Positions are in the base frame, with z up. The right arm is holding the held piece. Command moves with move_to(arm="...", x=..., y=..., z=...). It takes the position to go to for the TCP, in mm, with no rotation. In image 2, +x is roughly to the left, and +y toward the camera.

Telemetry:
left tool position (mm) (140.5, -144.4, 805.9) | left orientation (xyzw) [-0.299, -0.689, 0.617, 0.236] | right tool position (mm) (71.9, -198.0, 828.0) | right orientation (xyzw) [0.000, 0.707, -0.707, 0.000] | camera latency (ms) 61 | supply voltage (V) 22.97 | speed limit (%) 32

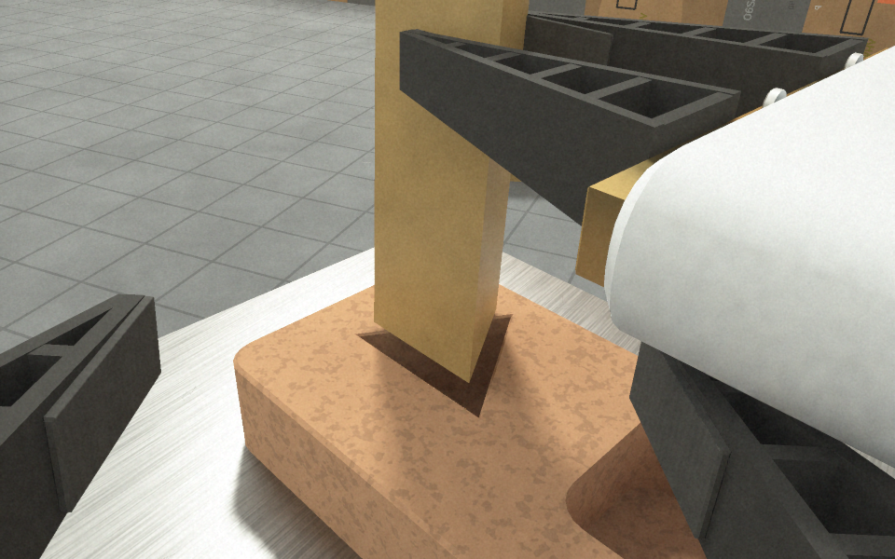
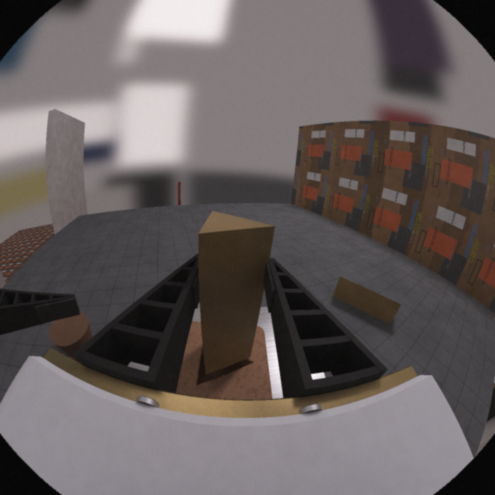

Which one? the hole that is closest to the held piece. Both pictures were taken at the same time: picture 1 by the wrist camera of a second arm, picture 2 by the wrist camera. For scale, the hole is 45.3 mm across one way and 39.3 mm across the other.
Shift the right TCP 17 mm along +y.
move_to(arm="right", x=71.9, y=-181.0, z=828.0)
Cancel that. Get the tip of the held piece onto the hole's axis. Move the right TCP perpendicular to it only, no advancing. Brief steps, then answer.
Now at (71.9, -198.0, 828.0)
Move by (3.1, 4.3, 0.0)
x: 71.9 + 3.1 = 75.0
y: -198.0 + 4.3 = -193.7
z: 828.0 + 0.0 = 828.0
So: move_to(arm="right", x=75.0, y=-193.7, z=828.0)
